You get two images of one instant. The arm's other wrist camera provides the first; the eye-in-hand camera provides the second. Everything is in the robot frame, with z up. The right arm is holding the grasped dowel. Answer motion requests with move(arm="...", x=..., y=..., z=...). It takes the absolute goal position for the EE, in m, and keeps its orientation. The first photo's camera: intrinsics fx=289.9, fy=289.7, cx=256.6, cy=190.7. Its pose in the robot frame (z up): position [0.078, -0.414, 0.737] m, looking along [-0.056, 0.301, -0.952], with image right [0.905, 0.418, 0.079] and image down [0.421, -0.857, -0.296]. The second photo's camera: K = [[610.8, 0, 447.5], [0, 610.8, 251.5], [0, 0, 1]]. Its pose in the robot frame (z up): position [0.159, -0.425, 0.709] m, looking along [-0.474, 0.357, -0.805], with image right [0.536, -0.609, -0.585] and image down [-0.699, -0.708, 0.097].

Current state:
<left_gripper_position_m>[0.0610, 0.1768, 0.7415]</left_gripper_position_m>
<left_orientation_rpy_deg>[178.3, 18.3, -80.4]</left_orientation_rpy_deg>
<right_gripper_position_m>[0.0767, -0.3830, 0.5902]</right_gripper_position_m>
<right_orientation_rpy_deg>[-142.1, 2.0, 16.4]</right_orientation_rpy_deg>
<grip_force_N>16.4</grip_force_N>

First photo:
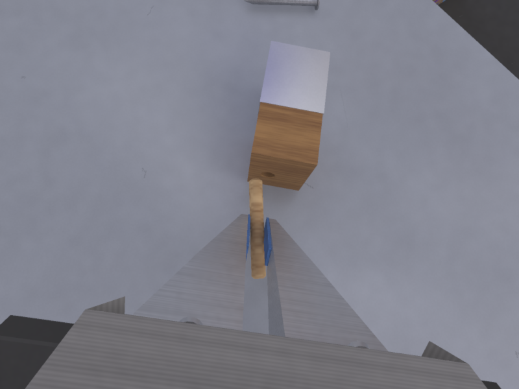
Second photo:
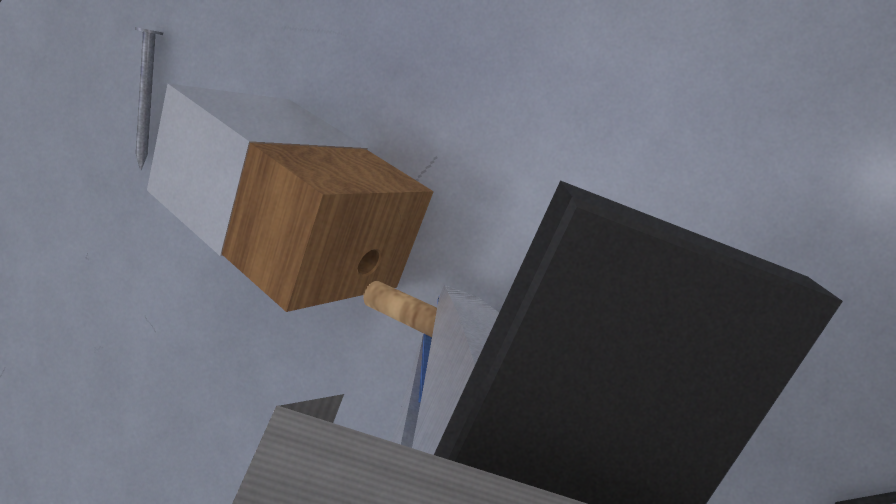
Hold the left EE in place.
move(arm="left", x=0.0610, y=0.1768, z=0.7415)
